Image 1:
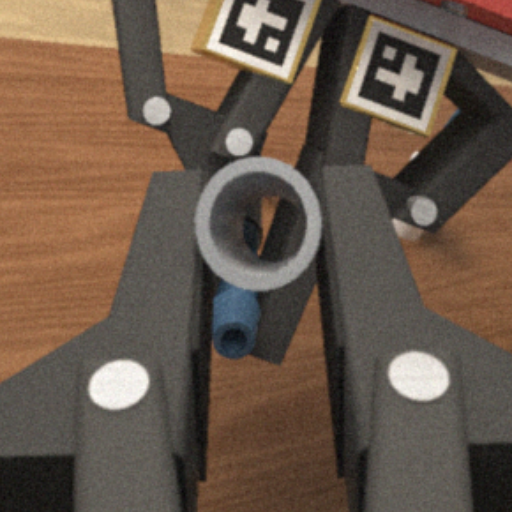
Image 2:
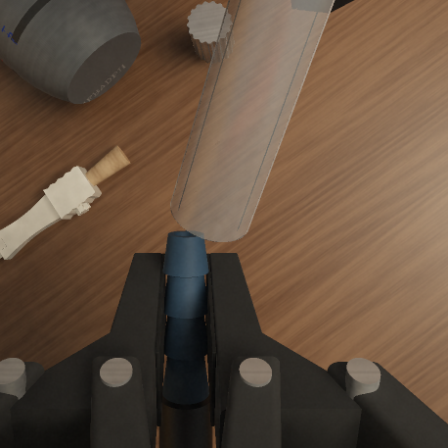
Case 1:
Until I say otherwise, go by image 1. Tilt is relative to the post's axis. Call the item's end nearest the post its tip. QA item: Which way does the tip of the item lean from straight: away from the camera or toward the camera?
The tip leans 32° away from the camera.

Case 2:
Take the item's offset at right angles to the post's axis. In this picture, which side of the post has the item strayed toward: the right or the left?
It has strayed toward the right.

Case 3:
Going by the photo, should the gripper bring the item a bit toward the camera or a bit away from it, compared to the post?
A bit away from the camera, 24 mm.

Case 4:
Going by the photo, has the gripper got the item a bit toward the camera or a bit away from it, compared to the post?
A bit toward the camera, 24 mm.

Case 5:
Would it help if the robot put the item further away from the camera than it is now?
Yes

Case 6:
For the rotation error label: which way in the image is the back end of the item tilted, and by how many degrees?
Left, 3°

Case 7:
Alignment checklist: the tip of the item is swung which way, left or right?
right
